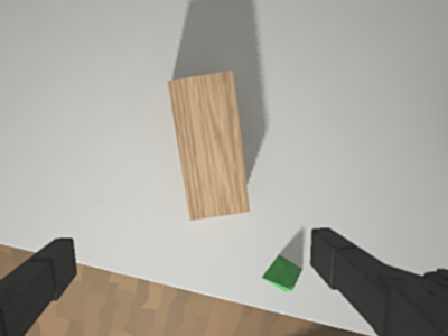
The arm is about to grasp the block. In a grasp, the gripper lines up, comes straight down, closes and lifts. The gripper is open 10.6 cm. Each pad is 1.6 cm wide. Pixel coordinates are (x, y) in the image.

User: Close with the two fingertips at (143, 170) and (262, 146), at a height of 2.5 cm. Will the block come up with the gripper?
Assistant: Yes
